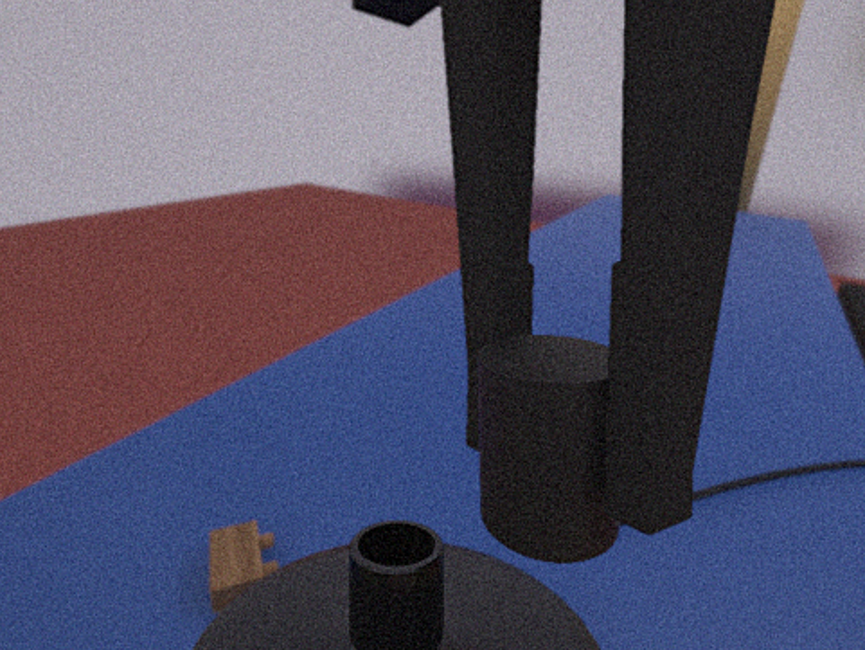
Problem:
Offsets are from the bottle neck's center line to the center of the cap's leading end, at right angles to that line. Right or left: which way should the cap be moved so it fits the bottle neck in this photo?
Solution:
left
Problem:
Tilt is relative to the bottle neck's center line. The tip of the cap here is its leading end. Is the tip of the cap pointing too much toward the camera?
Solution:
No
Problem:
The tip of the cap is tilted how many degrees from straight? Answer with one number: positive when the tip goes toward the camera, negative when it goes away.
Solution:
-9.1°
